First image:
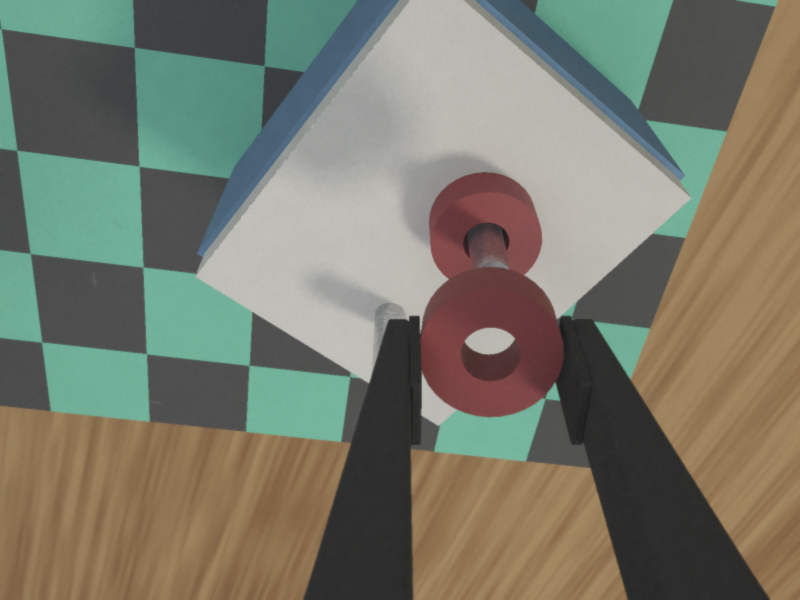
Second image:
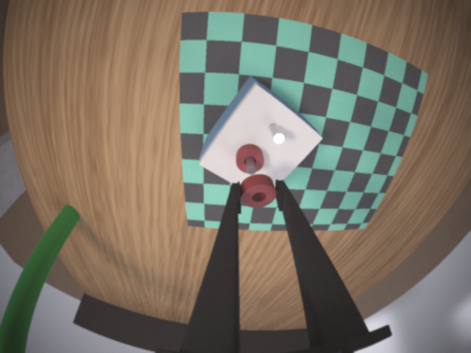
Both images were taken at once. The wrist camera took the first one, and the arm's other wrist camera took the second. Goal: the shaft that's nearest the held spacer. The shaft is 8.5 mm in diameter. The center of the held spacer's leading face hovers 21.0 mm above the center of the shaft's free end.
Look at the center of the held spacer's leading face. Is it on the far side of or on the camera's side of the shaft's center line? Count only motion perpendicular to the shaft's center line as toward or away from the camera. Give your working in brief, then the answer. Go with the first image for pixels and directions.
The first image: leading end at (488, 329), shaft at (492, 278)
The second image: leading end at (256, 186), shaft at (251, 170)
Let g be the gap along the axis, d the offset away from the first image's camera, and s the offset to the right in the first image
s ≈ -2.6 mm
In the first image it looks 9.7 mm out along the axis: 0.54 g + 0.84 d + 0.01 s = 9.7
In the second image it looks 12.4 mm out along the axis: 0.53 g - 0.84 d + 0.1 s = 12.4
Solving: g = 20.9 mm, d = -1.9 mm
Answer: camera's side

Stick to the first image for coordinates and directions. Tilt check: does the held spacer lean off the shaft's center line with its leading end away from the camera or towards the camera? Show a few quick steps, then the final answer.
Leading end at (488, 329)
10 mm back along its center line: (490, 351)
If it were straight, that would be at (493, 360)
The difference has a component of 8.4 px towards the camera
At about 4.27 px/mm, that's 8.4 / 4.27 = 2.0 mm
Its tail end leans asin(2.0 / 10) = 12° that way, so its leading end points away from the camera
Answer: away
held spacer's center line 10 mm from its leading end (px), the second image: (258, 195)
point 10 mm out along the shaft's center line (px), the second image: (252, 177)
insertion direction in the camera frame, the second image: [0.00, -0.55, 0.83]
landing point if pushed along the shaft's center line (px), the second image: (254, 171)
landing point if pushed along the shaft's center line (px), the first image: (479, 273)

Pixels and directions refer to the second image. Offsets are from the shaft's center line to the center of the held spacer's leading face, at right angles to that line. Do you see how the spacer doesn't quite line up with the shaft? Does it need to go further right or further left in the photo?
It needs to go further left.

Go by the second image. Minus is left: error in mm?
2.7 mm

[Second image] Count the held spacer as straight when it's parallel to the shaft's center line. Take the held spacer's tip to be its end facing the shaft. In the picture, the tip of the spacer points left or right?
left

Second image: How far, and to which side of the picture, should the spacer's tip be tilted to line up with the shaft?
3° to the right
